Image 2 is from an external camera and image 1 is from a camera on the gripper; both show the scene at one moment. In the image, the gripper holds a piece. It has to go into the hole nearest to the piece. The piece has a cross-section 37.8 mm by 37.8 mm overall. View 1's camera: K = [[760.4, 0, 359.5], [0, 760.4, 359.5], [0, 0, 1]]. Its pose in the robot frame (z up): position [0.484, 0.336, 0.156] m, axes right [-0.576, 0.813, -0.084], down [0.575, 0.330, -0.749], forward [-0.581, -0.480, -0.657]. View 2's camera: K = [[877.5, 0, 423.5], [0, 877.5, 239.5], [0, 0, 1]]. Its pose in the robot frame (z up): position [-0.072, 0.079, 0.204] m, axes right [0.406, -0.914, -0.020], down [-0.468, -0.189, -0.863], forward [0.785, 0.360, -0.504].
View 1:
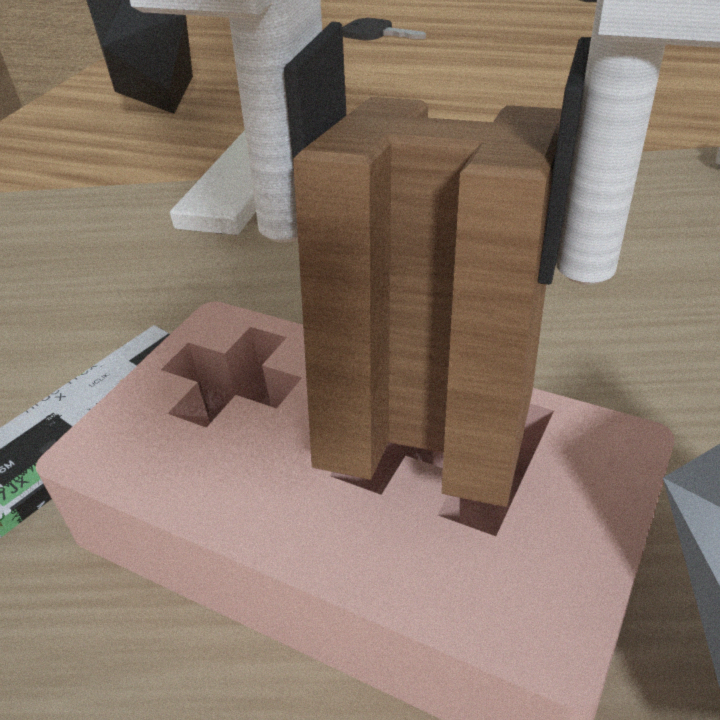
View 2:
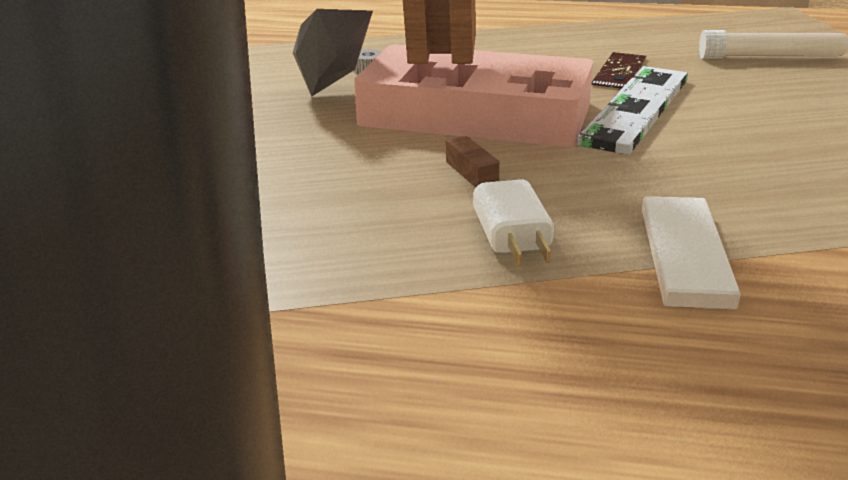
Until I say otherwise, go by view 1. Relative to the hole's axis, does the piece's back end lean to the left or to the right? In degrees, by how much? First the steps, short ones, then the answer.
Bottom at (428, 432)
50 mm back along its center line: (439, 202)
If it were straight, that would be at (421, 224)
The difference has a component of 18.0 px to the right
At about 5.93 px/mm, that's 18.0 / 5.93 = 3.0 mm
Its back end leans asin(3.0 / 50) = 3° that way, so its bottom points to the left
Answer: 3° right
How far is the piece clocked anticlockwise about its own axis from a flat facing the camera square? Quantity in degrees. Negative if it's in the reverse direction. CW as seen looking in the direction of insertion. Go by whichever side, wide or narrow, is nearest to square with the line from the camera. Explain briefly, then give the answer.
Across its bottom, its midline runs from (347, 417) to (514, 447)
Square to the camera, that would run from (344, 427) to (515, 436)
So it's rolled about 12° clockwise
Answer: -12
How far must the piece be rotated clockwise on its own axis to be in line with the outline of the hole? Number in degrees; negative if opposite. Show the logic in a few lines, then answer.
Across its bottom, its midline runs from (347, 417) to (514, 447)
Matched to the hole, that would run from (354, 409) to (510, 457)
So it's rolled about 11° anticlockwise
Answer: +11
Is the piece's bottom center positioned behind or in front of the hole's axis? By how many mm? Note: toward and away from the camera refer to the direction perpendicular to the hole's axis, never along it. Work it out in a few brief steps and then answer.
View 1: bottom at (428, 432), hole at (444, 442)
View 2: bottom at (442, 49), hole at (439, 73)
Let g be the gap along the axis, d the offset away from view 1's camera, and s the offset to the right in view 1
s ≈ -3.4 mm
In view 1 it looks 2.1 mm out along the axis: 0.67 g + 0.74 d + 0.01 s = 2.1
In view 2 it looks 14.1 mm out along the axis: 0.94 g - 0.33 d - 0.05 s = 14.1
Solving: g = 12.0 mm, d = -8.0 mm
Answer: 8.0 mm in front
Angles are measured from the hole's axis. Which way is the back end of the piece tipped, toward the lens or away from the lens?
Away from the lens
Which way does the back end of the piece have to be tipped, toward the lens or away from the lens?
Toward the lens
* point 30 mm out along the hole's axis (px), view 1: (443, 340)
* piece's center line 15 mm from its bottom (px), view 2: (441, 25)
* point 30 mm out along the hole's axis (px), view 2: (438, 23)
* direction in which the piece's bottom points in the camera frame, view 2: [0.06, 0.76, 0.65]
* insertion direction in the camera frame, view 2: [0.02, 0.86, 0.50]
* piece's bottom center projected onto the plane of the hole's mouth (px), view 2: (442, 68)
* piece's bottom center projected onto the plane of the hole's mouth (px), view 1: (430, 469)
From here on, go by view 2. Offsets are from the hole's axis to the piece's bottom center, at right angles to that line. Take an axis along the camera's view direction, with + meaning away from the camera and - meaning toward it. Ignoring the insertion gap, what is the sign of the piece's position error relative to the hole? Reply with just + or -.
+
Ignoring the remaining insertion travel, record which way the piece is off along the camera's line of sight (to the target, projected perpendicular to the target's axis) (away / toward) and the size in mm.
Away, 8.4 mm
